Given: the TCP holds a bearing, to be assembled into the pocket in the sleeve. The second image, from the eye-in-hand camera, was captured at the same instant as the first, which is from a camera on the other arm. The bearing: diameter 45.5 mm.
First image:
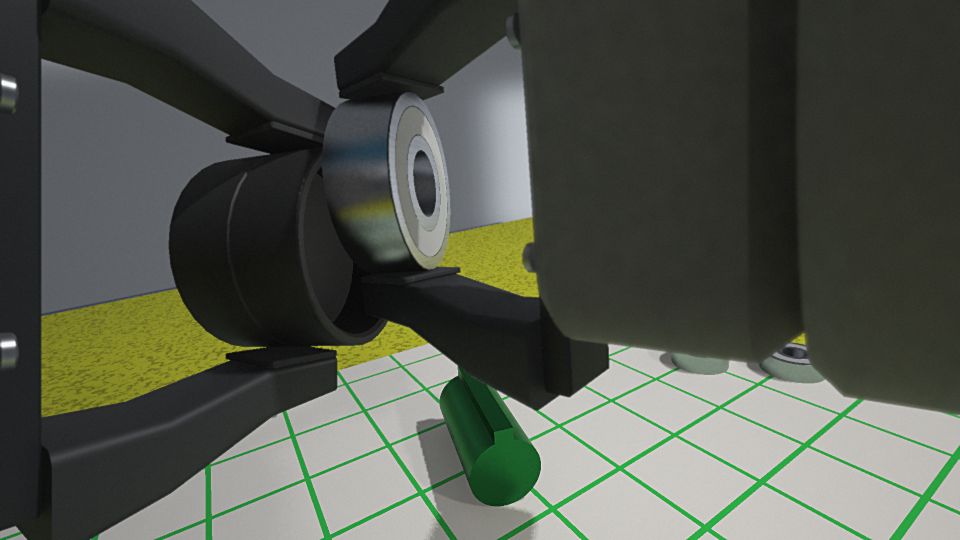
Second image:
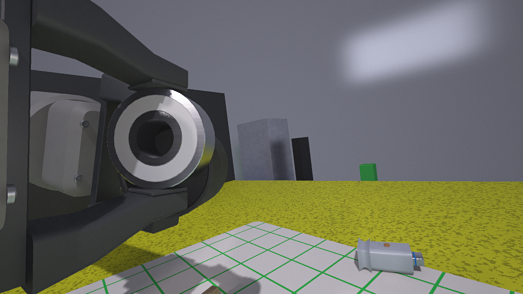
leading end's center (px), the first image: (370, 189)
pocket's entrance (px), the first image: (360, 246)
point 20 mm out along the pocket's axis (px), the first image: (431, 241)
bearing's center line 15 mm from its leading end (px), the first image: (423, 184)
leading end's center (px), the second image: (171, 140)
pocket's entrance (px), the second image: (164, 169)
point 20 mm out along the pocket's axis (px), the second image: (140, 171)
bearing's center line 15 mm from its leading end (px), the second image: (155, 138)
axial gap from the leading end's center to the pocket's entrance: 2 mm
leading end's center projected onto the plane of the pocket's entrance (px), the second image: (173, 140)
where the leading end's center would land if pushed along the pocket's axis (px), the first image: (363, 190)
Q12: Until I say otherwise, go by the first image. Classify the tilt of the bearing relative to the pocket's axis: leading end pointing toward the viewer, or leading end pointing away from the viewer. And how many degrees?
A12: toward, 1°
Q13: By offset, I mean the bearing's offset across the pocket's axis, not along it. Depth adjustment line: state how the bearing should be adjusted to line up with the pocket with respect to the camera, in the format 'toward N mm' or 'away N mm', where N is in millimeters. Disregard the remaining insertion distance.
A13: toward 5 mm
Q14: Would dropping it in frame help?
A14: Yes
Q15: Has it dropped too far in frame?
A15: No
